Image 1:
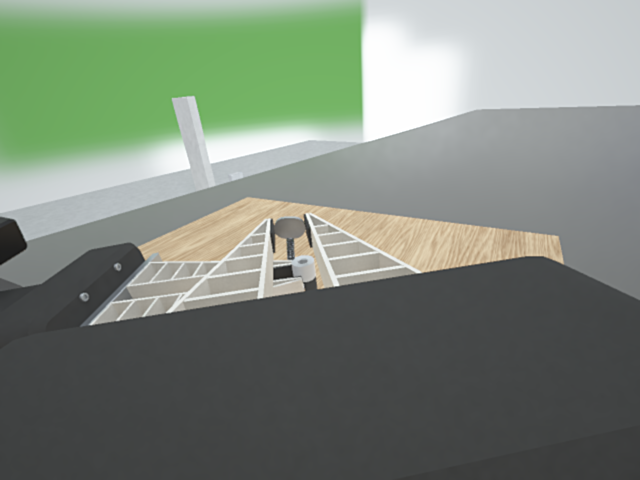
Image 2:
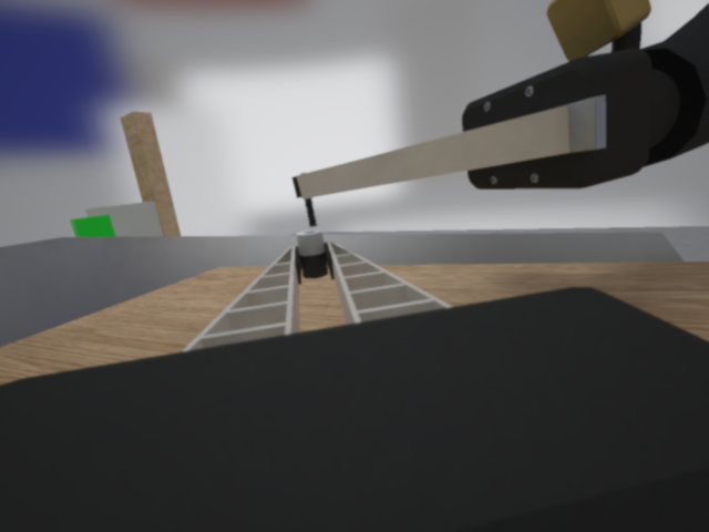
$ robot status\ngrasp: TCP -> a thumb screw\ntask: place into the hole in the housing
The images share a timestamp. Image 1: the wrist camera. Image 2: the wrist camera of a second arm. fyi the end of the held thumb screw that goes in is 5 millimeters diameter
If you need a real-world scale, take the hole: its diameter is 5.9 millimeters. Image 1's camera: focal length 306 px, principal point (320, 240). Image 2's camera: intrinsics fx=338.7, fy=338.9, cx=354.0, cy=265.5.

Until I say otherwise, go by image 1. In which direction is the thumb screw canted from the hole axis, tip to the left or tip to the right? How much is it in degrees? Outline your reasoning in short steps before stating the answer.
Tip at (290, 258)
20 mm back along its center line: (289, 228)
If it were straight, that would be at (286, 229)
The difference has a component of 3.7 px to the right
At about 1.71 px/mm, that's 3.7 / 1.71 = 2.2 mm
Its rear end leans asin(2.2 / 20) = 6° that way, so its tip points to the left
=> Left, 6°
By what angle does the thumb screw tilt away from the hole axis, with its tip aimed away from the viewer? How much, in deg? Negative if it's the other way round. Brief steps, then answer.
If it were straight, the thumb screw would be seen about 61° from end-on
It's seen about 63° from end-on
Its rear end leans 63 - 61 = 2° away from the viewer, so its tip points toward the viewer
=> -2
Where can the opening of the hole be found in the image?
(302, 260)
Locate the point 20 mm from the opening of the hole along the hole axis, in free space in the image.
(298, 231)
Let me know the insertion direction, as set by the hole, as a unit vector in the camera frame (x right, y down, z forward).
[0.10, 0.89, 0.44]
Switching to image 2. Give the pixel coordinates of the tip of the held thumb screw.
(313, 226)
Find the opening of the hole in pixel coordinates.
(309, 232)
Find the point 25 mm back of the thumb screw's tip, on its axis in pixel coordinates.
(303, 177)
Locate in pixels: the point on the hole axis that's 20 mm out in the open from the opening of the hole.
(303, 194)
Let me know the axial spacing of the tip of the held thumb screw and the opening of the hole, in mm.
3.6 mm
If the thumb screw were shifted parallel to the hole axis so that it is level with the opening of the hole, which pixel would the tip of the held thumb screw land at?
(314, 233)
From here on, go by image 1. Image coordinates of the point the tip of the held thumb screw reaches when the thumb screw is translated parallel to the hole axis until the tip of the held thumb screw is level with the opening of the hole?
(291, 263)
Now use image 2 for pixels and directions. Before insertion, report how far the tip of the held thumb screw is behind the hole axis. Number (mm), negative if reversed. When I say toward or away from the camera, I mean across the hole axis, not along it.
-6.7
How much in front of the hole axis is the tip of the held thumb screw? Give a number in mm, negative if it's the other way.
6.7
